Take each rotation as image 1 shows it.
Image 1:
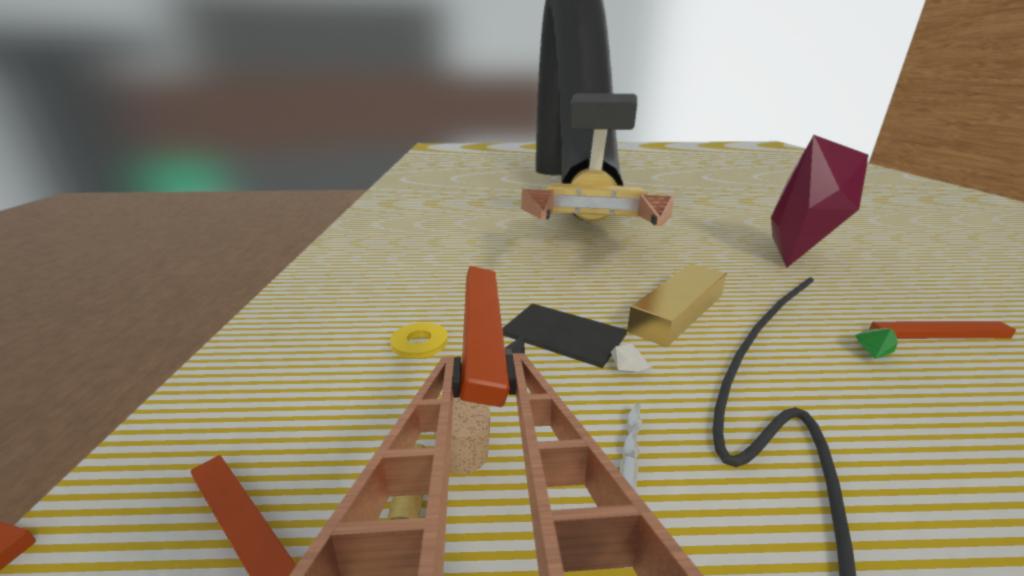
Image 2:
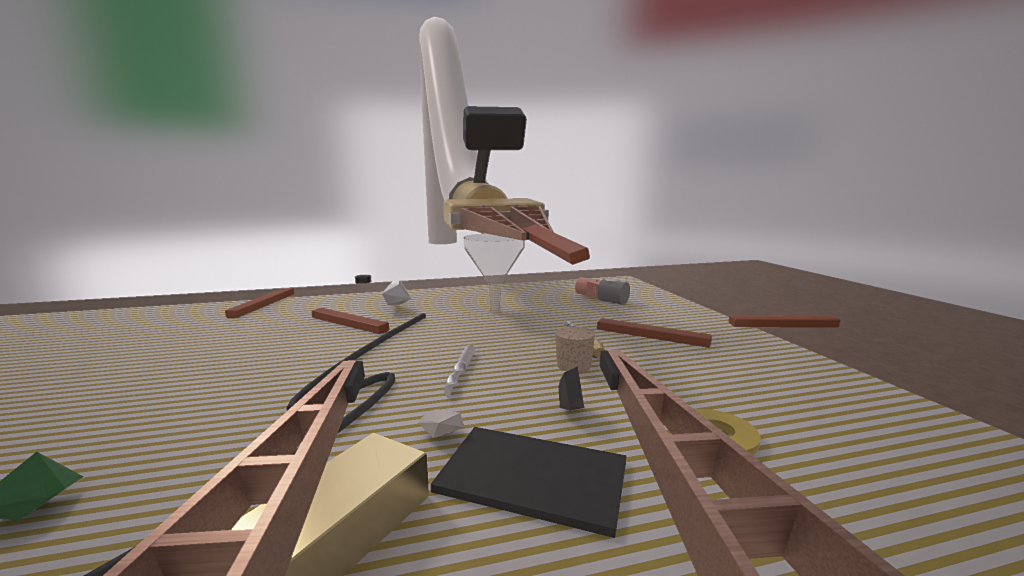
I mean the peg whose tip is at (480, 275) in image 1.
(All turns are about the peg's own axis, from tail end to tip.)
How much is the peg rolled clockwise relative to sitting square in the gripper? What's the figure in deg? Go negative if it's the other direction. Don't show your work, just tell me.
15
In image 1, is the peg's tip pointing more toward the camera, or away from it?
Away
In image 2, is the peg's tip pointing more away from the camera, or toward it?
Toward
